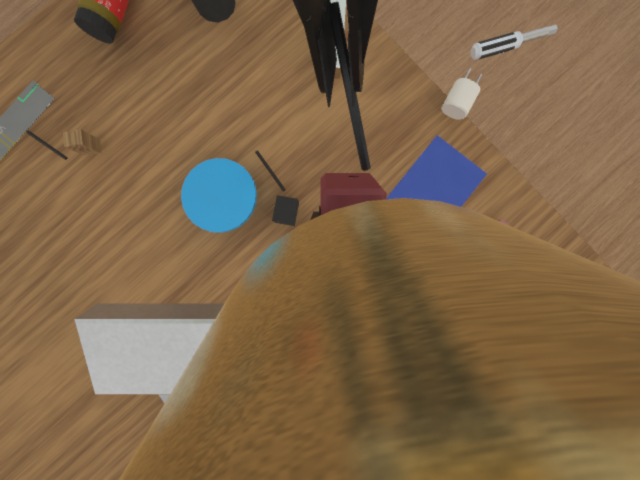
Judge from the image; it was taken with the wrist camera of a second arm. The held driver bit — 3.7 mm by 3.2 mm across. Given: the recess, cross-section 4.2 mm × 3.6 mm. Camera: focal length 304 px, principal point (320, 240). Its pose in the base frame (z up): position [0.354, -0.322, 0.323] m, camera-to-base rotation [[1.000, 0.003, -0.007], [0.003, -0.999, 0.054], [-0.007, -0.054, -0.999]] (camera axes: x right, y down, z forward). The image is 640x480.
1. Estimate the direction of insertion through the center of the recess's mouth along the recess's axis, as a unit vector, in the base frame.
[0.00, -0.90, -0.44]
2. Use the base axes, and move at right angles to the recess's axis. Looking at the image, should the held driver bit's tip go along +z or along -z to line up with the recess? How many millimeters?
-z, 0.2 mm
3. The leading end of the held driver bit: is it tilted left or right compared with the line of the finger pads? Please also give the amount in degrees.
right, 13 deg
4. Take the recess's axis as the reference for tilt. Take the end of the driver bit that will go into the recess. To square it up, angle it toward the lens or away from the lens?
Toward the lens
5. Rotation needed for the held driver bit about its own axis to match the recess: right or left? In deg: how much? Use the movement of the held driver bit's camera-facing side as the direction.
Unclear from this view: probably between 53 deg left and 5 deg left. A closer look or another angle would help.
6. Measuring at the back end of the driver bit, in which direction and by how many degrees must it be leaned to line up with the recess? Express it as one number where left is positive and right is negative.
-14°
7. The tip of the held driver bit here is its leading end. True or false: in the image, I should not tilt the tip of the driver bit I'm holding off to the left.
False
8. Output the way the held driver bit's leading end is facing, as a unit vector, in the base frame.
[0.26, -0.83, -0.49]
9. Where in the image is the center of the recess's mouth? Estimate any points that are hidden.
(353, 176)
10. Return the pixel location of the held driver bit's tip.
(366, 169)
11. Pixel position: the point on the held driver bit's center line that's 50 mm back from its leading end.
(334, 13)
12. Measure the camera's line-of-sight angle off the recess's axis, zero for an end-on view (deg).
79 deg
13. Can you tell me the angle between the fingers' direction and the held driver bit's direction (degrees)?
39 deg
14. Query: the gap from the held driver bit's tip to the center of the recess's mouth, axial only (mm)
2.6 mm
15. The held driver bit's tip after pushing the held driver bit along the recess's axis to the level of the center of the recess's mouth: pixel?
(365, 176)
